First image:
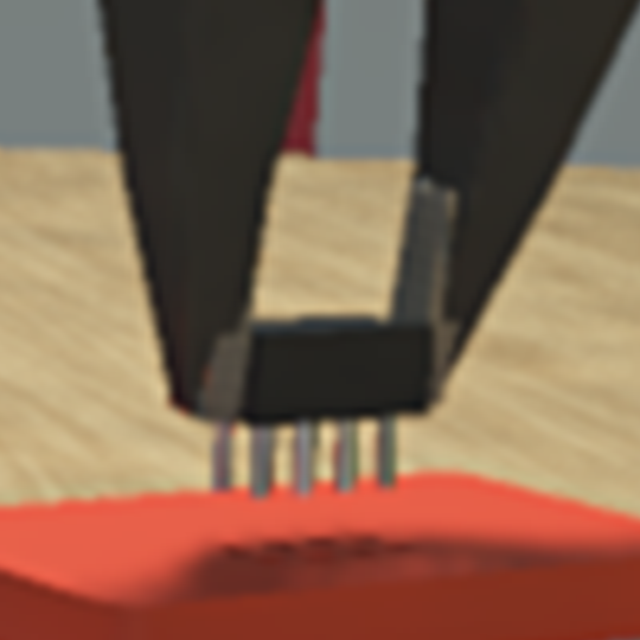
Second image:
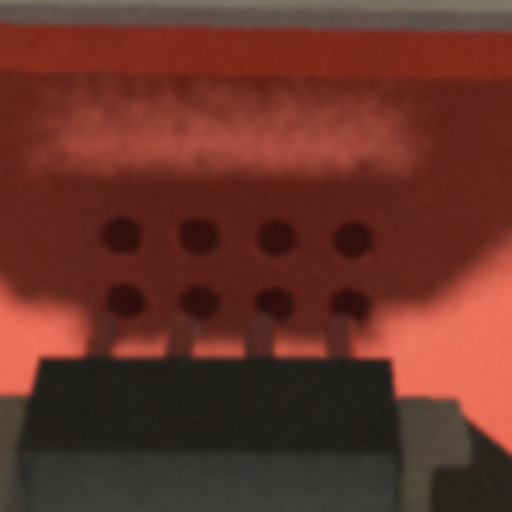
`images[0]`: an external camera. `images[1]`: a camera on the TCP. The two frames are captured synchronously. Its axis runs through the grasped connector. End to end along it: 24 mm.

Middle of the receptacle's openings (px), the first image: (319, 548)
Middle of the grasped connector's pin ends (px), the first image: (303, 490)
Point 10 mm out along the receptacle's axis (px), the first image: (324, 479)
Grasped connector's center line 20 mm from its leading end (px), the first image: (309, 350)
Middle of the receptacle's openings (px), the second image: (236, 274)
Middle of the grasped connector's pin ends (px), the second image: (222, 357)
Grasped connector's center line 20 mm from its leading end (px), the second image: (213, 490)
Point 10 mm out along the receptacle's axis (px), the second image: (233, 325)
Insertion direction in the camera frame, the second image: [0.02, -0.61, 0.80]
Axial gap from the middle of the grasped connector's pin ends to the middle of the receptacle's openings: 7 mm
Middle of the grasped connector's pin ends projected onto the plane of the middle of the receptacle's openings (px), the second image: (225, 319)
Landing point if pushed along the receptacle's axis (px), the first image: (300, 540)
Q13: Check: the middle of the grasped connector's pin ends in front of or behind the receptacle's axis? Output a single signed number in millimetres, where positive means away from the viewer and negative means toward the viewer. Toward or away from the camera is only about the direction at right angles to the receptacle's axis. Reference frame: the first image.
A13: +5
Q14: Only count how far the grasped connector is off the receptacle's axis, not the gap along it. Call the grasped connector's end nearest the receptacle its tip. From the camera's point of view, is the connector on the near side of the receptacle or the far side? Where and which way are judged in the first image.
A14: The far side.
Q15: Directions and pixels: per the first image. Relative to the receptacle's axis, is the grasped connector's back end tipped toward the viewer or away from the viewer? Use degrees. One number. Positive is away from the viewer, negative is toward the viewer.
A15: +3
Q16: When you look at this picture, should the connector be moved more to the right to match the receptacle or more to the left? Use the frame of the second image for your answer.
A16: right
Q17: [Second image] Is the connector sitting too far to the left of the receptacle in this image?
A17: Yes
